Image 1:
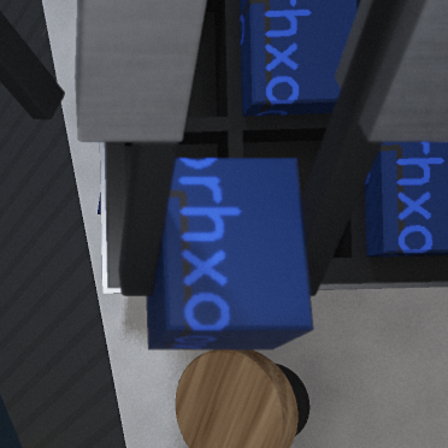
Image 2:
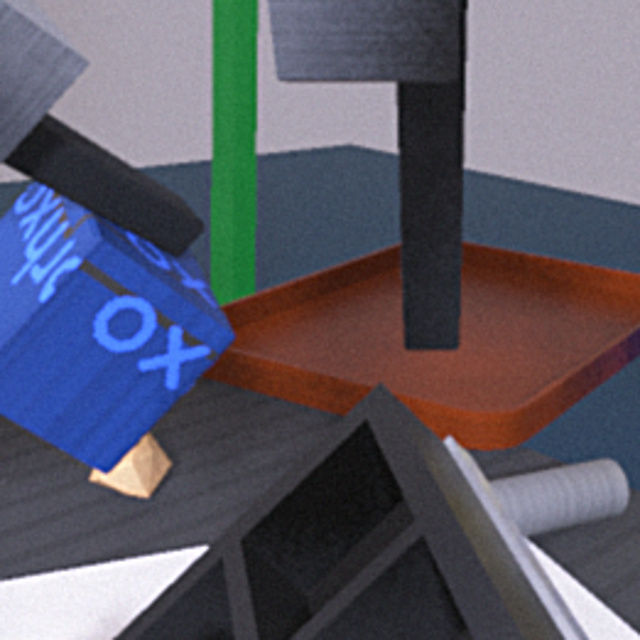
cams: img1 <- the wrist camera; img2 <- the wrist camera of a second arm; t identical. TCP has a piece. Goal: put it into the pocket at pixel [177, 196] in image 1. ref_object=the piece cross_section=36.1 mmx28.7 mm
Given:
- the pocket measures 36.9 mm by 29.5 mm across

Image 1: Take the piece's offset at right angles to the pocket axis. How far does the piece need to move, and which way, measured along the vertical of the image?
23.6 mm toward the top
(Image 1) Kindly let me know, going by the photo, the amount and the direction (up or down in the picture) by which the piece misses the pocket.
Down, 23.6 mm
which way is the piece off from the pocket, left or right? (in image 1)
right
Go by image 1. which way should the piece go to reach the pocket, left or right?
left
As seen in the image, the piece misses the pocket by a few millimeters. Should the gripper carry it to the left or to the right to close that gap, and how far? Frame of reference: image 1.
To the left, 2.2 mm
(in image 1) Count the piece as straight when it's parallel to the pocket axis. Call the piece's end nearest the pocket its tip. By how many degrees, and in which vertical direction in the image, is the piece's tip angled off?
13° down
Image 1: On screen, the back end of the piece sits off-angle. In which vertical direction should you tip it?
Down
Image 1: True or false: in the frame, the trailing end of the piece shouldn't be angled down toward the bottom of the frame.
False
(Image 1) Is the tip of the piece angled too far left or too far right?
Too far left
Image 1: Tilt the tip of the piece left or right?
Right
